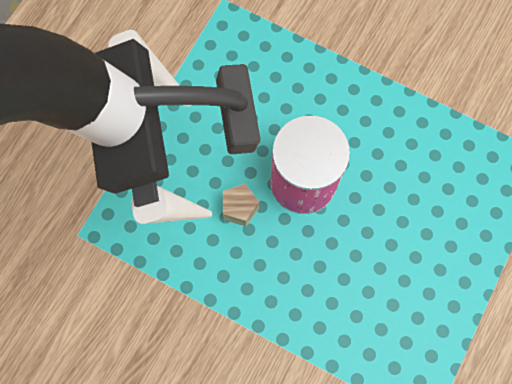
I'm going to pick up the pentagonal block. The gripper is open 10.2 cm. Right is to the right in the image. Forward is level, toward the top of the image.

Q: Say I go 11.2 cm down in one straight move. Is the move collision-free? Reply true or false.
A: true
